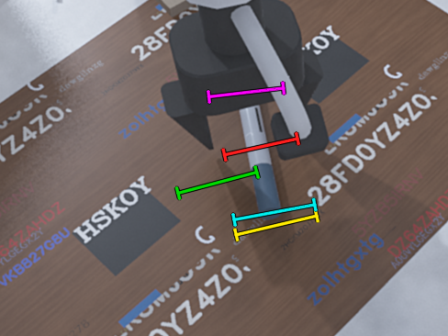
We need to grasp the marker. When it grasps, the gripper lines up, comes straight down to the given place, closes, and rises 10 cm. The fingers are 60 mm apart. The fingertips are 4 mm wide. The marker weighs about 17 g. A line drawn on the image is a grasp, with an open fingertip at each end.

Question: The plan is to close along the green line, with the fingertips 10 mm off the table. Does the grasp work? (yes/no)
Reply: no
